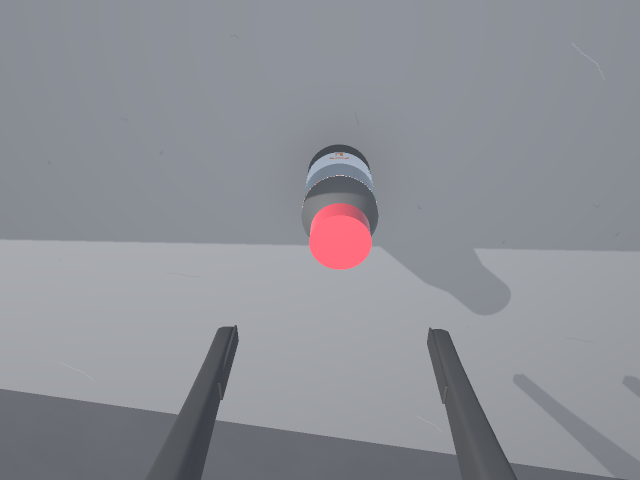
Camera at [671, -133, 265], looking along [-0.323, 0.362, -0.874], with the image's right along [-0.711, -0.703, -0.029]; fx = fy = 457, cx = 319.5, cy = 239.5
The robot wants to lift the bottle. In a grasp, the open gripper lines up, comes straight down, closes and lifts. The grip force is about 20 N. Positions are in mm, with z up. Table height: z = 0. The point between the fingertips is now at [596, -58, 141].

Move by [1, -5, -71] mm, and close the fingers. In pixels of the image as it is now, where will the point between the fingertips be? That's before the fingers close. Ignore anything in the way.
[338, 228]

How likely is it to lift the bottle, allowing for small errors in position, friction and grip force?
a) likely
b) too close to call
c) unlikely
a

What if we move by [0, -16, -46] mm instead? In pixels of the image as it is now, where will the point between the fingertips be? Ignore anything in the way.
[359, 241]

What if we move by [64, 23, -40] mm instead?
[178, 206]

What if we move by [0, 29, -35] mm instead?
[286, 315]

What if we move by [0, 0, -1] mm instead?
[332, 332]

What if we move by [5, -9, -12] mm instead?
[341, 291]

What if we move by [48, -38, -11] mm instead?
[310, 156]

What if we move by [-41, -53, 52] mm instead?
[614, 454]

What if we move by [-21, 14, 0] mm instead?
[344, 385]
